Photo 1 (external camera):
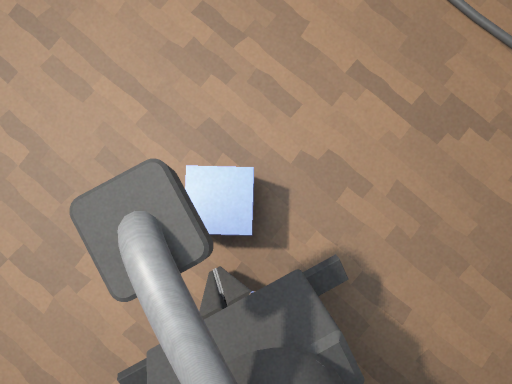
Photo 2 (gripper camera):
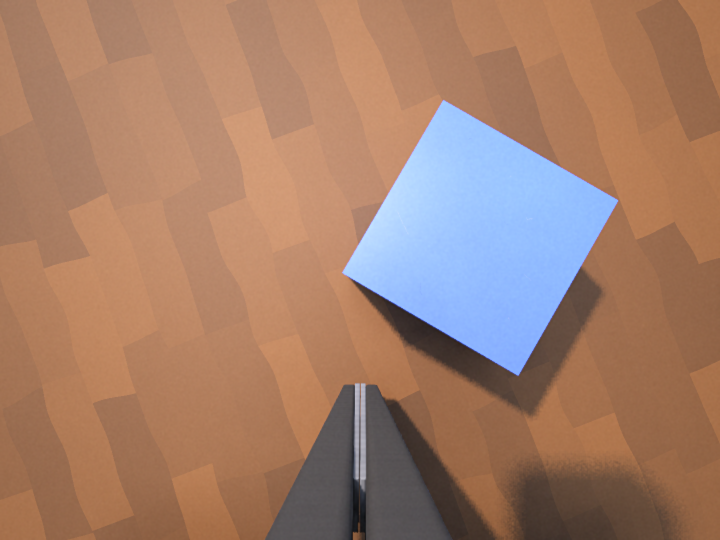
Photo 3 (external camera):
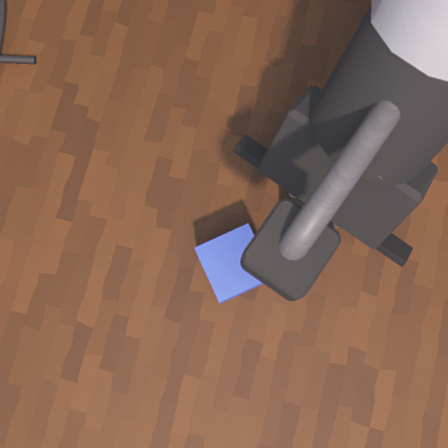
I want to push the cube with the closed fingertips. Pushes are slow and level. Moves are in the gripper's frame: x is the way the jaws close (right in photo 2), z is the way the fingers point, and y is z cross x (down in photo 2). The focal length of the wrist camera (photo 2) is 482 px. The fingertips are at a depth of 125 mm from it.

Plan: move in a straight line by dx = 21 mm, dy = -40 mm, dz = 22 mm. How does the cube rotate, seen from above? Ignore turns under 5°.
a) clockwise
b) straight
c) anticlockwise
a
